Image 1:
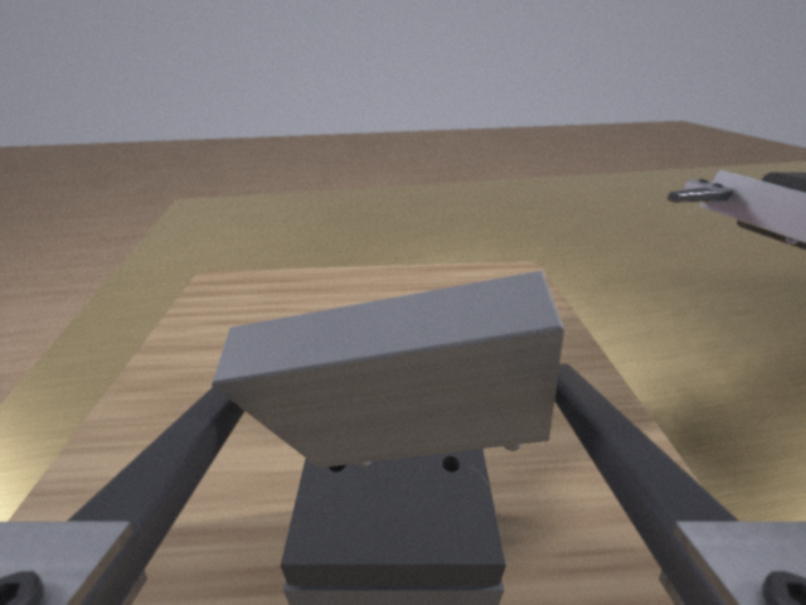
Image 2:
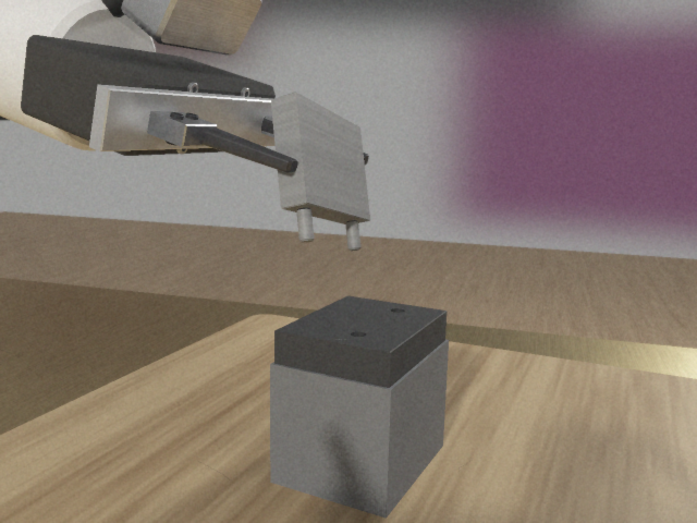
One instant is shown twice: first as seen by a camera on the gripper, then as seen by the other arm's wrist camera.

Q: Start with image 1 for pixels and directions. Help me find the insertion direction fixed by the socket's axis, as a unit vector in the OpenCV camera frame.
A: [0.00, 0.82, 0.57]
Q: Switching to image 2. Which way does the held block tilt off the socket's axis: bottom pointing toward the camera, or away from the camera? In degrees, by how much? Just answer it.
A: 19 degrees toward
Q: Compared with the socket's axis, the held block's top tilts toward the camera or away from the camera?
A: Away
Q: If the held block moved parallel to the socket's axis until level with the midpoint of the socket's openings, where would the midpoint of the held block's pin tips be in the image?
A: (331, 322)
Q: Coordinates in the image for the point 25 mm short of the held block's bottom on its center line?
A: (325, 181)
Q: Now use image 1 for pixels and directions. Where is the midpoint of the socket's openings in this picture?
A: (394, 463)
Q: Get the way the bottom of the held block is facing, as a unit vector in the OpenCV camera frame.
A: [0.23, 0.63, 0.74]
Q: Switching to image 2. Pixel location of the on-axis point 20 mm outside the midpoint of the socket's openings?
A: (380, 271)
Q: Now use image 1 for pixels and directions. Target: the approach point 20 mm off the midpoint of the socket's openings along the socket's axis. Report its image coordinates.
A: (393, 424)
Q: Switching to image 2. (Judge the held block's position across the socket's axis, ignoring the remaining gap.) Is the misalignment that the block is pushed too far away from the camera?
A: No
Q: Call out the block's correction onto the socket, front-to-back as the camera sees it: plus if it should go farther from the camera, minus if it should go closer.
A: +3.0 mm
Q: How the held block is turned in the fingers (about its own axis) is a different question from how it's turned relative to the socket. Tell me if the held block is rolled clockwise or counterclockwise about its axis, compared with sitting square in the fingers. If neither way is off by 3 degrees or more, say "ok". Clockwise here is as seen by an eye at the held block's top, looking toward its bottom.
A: ok
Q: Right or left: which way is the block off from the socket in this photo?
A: It's off to the left.
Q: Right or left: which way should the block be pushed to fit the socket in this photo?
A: It should be pushed to the right.
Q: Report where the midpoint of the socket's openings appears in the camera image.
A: (379, 321)
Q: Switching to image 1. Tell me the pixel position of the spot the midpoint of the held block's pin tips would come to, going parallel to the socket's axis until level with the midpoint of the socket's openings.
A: (430, 512)
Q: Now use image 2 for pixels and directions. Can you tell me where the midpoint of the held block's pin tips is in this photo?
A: (332, 246)
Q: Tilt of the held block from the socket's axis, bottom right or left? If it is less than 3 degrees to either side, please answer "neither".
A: Right
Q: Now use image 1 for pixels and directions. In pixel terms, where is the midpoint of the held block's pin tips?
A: (435, 449)
